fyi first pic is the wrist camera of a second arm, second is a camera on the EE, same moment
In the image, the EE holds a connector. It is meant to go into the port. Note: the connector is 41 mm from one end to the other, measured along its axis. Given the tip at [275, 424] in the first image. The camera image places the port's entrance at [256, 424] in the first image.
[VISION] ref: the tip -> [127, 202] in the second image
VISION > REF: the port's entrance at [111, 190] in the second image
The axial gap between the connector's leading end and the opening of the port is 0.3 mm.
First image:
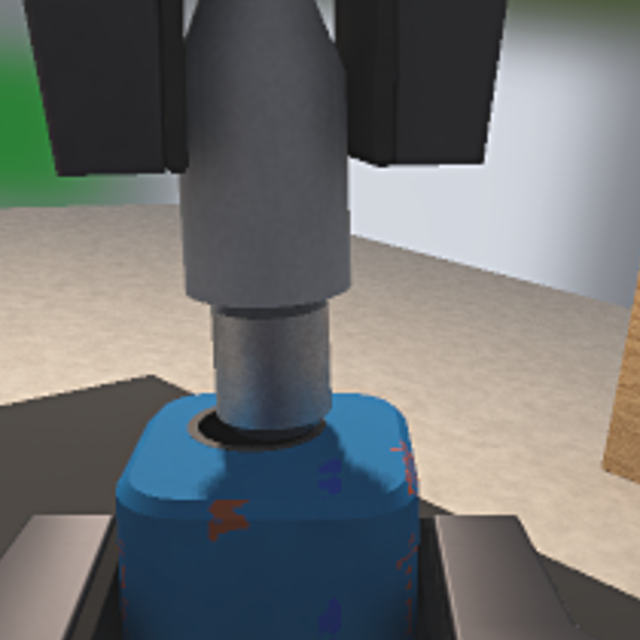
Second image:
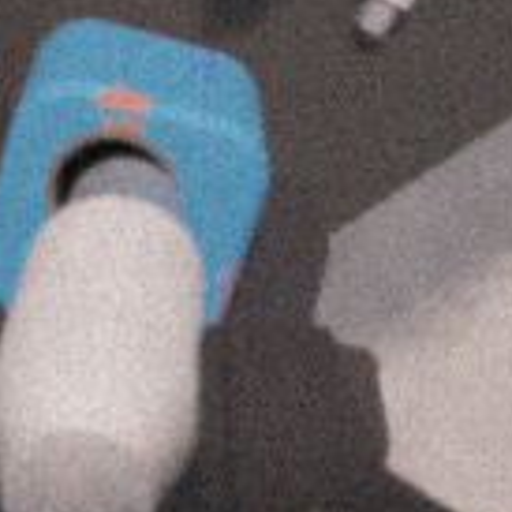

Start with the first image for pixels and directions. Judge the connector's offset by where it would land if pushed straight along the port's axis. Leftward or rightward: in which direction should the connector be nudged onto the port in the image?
Leftward

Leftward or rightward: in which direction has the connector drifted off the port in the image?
Rightward
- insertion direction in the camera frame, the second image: [0.01, -0.28, 0.96]

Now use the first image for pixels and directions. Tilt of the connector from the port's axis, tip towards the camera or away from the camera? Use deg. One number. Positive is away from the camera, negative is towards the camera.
0

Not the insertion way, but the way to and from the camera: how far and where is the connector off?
0.8 mm too close to the camera
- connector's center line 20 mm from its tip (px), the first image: [266, 224]
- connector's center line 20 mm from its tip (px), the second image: [107, 315]

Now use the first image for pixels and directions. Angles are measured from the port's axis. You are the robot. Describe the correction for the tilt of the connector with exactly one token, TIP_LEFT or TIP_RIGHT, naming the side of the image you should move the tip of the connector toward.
TIP_LEFT

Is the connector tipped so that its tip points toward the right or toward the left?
Its tip points toward the right.
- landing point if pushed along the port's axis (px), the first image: [275, 426]
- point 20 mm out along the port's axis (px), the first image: [253, 226]
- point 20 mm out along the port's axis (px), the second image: [95, 302]
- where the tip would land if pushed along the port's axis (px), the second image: [127, 201]
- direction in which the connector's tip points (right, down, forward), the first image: [0.03, 0.98, 0.19]
